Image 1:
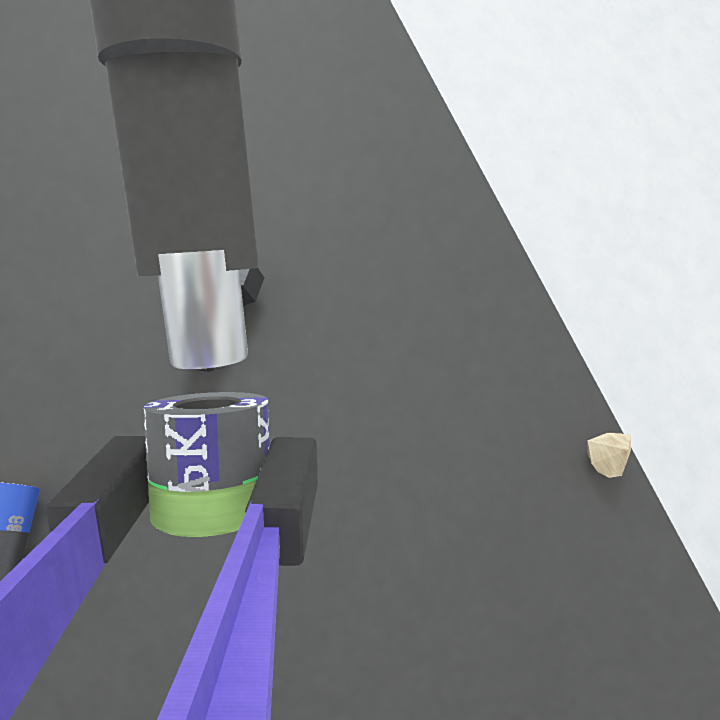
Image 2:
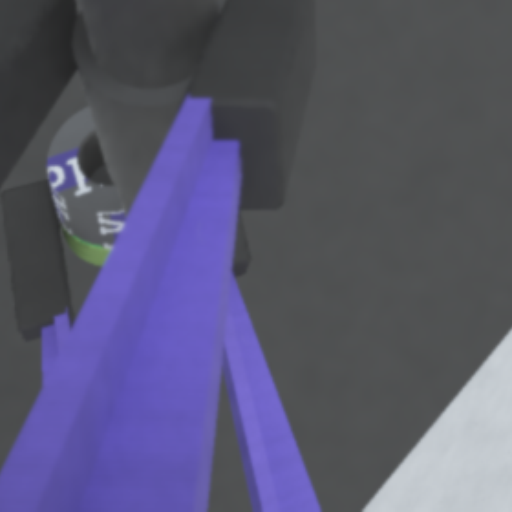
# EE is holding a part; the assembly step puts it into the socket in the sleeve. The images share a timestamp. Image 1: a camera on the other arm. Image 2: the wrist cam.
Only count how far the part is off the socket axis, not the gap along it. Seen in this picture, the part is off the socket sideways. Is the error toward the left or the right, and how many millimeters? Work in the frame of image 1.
Toward the right, 1 mm

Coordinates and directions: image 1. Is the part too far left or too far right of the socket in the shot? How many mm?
Right, 1 mm

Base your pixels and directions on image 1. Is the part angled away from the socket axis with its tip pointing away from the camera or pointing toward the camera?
Away

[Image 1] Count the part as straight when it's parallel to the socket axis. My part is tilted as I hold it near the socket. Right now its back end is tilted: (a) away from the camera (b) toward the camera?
b

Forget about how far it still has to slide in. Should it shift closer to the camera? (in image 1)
No

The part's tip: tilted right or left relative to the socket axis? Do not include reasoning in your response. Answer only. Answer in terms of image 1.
Right

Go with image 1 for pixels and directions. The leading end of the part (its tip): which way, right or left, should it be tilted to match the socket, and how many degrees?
Left, 4°
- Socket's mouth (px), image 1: (207, 402)
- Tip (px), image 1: (210, 360)
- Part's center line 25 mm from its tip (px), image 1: (189, 193)
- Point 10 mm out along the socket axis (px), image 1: (205, 354)
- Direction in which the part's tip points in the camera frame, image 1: [0.06, 0.98, 0.21]
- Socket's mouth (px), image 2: (113, 153)
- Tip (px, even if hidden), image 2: (191, 246)
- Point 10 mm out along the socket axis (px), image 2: (109, 126)
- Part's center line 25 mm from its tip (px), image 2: (182, 191)
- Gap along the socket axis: 12 mm
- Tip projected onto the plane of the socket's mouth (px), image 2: (192, 275)
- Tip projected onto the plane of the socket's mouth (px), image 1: (213, 436)

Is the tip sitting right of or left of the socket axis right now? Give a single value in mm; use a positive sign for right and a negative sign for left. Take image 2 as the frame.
12

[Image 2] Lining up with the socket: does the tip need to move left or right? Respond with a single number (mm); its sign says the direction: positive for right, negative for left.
-12
